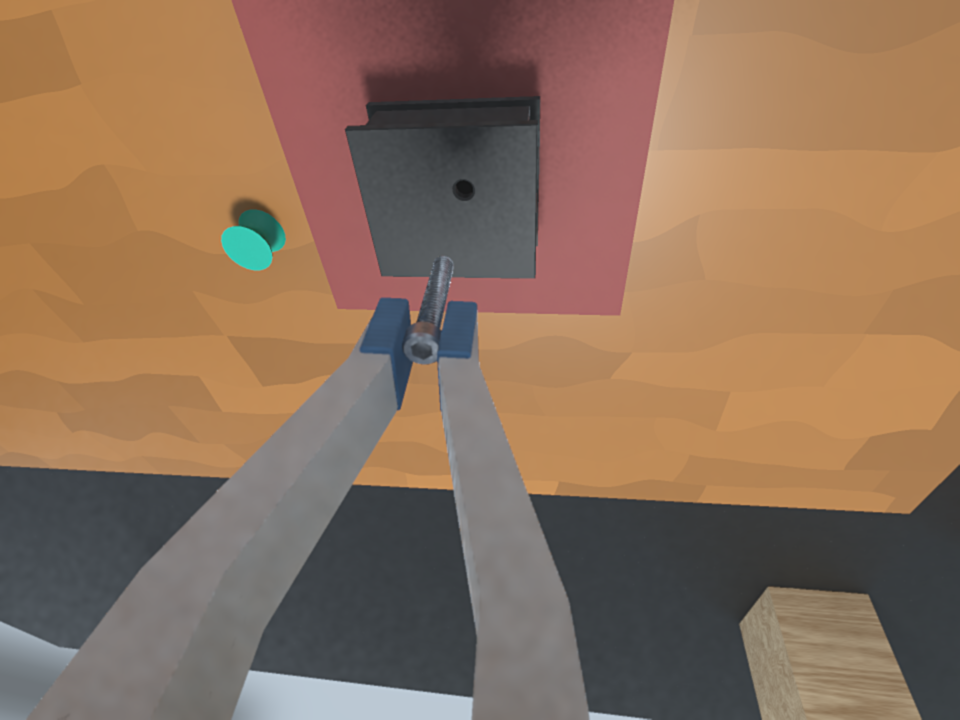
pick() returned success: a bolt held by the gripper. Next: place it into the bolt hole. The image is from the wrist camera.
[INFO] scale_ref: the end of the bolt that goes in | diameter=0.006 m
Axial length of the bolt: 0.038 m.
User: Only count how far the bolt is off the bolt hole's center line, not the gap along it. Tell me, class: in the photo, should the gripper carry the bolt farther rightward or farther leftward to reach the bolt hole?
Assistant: It should carry it farther leftward.
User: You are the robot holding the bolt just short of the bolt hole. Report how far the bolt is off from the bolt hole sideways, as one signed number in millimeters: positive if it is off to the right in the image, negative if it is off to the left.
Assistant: +1.0 mm
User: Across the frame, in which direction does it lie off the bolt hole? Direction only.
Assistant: right
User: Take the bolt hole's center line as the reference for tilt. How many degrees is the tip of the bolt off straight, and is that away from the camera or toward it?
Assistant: 5°, away from the camera
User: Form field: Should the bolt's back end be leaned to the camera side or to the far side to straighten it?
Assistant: The back end should be leaned 5° to the far side.
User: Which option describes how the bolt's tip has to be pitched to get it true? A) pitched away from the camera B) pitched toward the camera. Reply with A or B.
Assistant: B
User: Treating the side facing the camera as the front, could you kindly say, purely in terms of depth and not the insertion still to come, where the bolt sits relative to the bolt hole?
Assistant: Behind it
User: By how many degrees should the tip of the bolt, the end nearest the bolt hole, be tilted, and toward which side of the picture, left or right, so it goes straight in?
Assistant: 2° to the right
